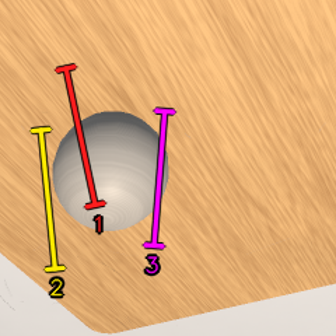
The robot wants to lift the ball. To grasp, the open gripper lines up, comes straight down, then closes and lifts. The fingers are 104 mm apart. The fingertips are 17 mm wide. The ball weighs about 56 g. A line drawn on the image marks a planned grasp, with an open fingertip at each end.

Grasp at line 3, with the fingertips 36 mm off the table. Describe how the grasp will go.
It slips out of the fingers as they lift.
